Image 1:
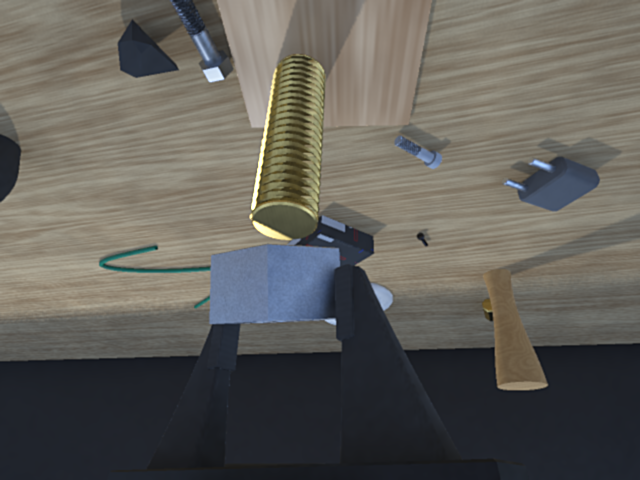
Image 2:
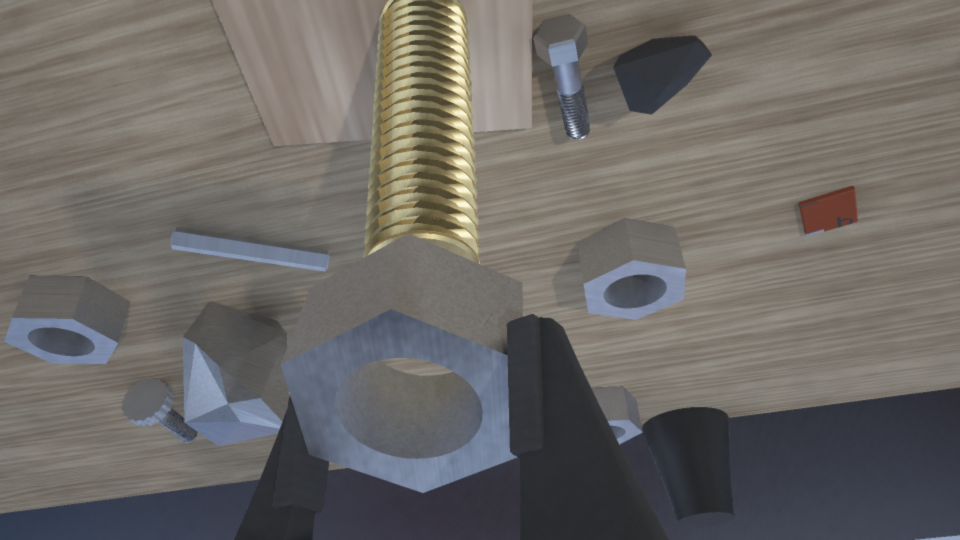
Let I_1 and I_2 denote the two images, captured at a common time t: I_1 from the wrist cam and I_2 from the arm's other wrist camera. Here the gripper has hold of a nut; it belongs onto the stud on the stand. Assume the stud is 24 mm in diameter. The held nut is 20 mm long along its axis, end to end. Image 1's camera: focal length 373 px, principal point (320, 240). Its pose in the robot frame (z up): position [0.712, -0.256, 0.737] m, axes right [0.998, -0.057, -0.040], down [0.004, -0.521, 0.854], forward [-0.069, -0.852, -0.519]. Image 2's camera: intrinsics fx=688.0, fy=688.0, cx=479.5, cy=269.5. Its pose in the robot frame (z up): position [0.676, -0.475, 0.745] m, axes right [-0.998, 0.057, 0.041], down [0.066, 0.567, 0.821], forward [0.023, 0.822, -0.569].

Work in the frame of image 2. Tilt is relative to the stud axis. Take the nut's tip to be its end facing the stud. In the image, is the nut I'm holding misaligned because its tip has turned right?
Yes
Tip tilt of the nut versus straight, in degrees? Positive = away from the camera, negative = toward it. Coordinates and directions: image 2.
+18°
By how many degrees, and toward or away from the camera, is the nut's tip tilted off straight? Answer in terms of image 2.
18 degrees, away from the camera.
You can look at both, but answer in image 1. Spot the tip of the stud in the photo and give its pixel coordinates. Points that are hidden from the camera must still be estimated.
(284, 223)
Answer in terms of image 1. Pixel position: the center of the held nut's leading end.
(280, 257)
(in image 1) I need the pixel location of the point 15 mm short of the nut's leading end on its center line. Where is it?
(281, 304)
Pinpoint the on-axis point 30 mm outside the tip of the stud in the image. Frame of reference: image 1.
(275, 305)
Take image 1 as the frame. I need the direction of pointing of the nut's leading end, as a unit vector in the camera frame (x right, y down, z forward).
[-0.04, -0.97, 0.22]
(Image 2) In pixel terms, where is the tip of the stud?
(422, 271)
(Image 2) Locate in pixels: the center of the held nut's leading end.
(422, 329)
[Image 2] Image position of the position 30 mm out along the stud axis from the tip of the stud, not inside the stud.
(421, 411)
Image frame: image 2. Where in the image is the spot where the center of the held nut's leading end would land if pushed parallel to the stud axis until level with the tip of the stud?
(422, 271)
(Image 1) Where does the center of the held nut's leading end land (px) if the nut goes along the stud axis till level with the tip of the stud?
(284, 223)
